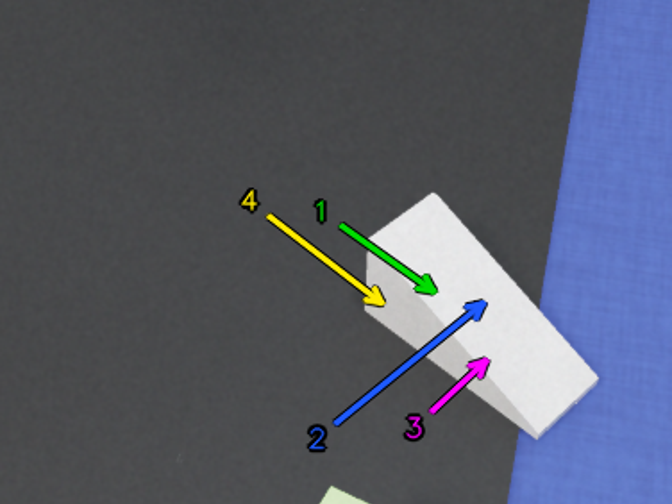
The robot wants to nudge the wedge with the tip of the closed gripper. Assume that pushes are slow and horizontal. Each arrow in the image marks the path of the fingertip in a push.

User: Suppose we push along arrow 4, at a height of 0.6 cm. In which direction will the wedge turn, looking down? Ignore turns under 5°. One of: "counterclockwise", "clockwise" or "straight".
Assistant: counterclockwise

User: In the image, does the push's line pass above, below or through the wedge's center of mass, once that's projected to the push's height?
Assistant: Below it

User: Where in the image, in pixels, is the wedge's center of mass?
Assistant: [457, 305]

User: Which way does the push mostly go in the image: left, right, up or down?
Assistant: right
